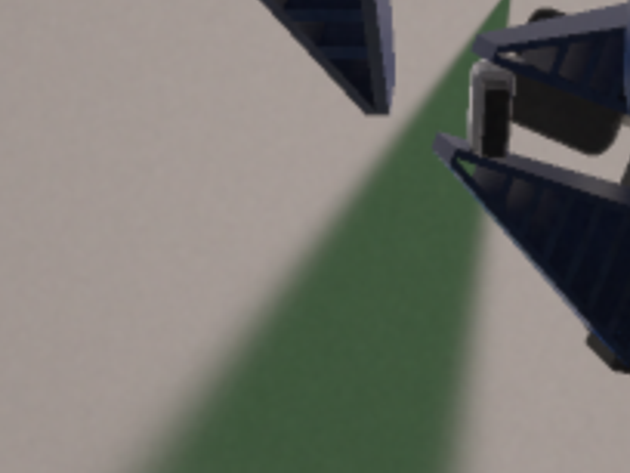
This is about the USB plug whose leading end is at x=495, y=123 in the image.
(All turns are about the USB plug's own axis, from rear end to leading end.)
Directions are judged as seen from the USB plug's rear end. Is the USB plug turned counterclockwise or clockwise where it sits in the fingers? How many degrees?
18° clockwise
